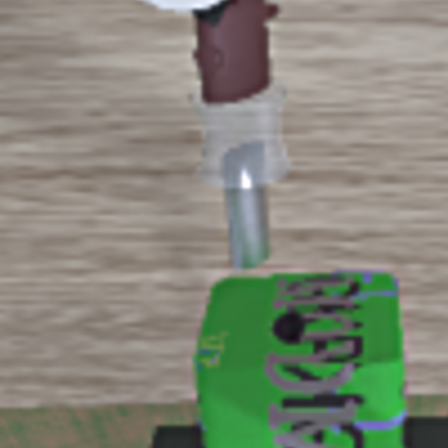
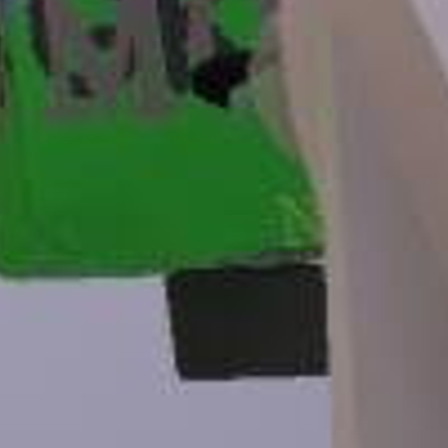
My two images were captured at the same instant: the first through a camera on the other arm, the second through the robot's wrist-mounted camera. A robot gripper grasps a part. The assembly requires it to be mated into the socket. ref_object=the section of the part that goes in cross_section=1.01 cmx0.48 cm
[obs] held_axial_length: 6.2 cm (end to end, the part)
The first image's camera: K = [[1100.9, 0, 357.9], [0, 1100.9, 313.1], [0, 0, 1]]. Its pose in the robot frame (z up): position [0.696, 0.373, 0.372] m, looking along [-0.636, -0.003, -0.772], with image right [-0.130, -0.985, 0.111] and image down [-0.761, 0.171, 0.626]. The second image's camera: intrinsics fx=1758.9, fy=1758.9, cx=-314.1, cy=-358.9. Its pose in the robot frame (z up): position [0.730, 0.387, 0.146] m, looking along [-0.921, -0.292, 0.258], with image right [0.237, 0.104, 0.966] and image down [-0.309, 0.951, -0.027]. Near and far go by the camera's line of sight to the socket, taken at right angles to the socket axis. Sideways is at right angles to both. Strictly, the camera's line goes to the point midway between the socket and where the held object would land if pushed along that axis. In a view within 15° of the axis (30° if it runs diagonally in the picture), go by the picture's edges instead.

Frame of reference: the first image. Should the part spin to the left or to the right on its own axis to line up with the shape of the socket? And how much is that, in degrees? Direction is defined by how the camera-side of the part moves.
right, 24.0 degrees

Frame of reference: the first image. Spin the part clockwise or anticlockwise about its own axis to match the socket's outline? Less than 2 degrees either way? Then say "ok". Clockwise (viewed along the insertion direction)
anticlockwise

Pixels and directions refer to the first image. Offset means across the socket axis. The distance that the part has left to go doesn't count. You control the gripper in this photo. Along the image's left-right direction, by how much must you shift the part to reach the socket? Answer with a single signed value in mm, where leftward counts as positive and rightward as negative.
-5.1 mm

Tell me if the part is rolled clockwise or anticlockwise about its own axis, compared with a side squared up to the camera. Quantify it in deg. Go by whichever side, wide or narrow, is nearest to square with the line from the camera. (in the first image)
Hard to tell from this view: probably between 46.0 degrees clockwise and 14.0 degrees clockwise. A closer look or another angle would help.

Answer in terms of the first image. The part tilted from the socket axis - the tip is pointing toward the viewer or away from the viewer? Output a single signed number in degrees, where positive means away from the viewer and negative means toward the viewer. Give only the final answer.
0.6

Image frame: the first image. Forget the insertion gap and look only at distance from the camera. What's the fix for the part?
Move it toward the camera.

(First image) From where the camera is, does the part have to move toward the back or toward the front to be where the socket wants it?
front

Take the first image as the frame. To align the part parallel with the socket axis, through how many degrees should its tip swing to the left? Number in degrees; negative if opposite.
-0.1

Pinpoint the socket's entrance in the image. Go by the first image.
[289, 326]

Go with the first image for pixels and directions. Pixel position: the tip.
[252, 259]

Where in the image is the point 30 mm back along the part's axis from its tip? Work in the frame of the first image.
[236, 70]

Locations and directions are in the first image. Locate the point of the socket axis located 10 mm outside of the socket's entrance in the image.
[285, 269]

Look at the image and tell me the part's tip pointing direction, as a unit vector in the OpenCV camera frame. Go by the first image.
[0.03, 0.89, 0.45]

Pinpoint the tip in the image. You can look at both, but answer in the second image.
[287, 119]

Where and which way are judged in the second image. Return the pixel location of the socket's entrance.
[248, 80]

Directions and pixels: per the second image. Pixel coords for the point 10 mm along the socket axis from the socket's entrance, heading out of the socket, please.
[282, 59]

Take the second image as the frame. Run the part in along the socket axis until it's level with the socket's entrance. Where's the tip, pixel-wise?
[246, 139]

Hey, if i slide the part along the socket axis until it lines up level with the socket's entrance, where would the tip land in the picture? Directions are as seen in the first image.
[257, 324]

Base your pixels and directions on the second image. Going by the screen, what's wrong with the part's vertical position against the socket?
It's low

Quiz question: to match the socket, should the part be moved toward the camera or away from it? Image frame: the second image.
Away from it
